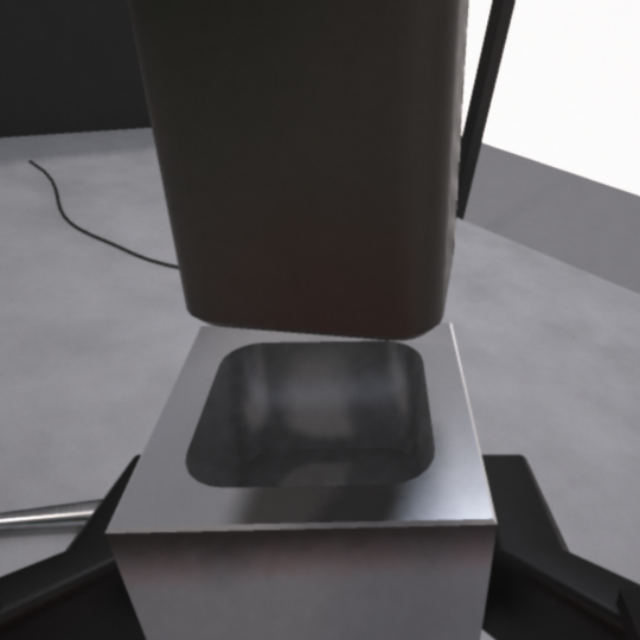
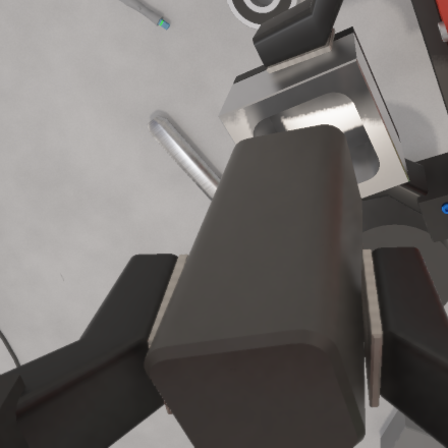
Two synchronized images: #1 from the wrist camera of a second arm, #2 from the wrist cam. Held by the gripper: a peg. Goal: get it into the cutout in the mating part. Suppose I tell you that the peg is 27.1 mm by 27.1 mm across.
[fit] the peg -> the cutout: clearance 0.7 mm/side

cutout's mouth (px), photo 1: [317, 402]
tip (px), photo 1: [333, 282]
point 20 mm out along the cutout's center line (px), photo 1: [305, 258]
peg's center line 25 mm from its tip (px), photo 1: [321, 45]
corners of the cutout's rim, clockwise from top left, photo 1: [227, 342], [420, 340], [439, 483], [173, 489]
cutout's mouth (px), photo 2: [317, 150]
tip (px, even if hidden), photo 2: [299, 177]
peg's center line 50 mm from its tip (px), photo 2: [267, 354]
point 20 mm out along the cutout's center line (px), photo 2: [315, 192]
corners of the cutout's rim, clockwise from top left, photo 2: [245, 126], [345, 85], [385, 173], [293, 207]
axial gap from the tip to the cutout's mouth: 15.5 mm
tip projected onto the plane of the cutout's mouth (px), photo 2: [302, 146]
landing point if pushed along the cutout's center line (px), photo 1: [339, 387]

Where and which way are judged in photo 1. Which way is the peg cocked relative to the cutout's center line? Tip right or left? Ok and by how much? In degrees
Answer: 0°

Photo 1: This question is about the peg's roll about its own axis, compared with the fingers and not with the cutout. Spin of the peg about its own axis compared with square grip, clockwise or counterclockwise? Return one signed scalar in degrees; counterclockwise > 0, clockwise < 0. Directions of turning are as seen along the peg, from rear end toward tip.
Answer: 12

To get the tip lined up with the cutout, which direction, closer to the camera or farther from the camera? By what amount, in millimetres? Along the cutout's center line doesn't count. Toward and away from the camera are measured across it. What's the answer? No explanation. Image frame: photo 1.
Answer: closer, 2.8 mm

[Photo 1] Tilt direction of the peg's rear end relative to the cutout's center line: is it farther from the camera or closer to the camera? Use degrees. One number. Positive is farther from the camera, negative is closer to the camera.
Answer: 2

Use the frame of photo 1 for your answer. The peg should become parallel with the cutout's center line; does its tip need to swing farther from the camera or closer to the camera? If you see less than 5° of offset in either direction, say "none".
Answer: none

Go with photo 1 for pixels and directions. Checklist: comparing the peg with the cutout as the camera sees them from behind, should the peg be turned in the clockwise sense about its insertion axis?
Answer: No

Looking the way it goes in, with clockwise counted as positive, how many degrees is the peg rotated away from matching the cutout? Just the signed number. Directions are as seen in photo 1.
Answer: +11

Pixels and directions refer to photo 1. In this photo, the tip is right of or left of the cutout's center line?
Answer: right

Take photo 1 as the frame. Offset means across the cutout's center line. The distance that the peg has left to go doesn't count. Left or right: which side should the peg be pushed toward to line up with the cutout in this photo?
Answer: left

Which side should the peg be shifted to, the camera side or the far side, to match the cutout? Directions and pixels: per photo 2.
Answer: The far side, 0.9 mm.

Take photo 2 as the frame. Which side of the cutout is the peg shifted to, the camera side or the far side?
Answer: The camera side, 0.9 mm.
